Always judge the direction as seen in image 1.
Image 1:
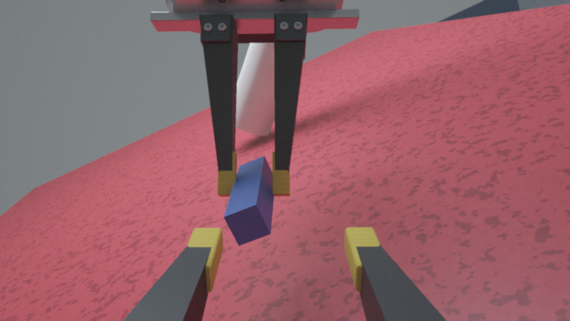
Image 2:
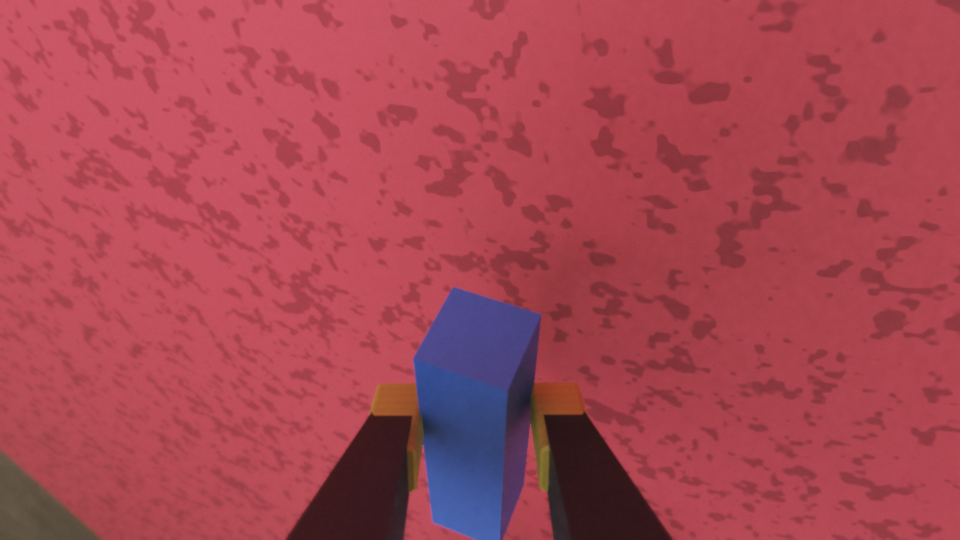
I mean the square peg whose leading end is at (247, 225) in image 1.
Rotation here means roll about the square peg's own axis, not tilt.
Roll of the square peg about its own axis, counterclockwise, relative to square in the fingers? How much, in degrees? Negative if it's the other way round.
+22

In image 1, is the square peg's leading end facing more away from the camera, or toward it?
Toward

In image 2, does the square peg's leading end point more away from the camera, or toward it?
Away
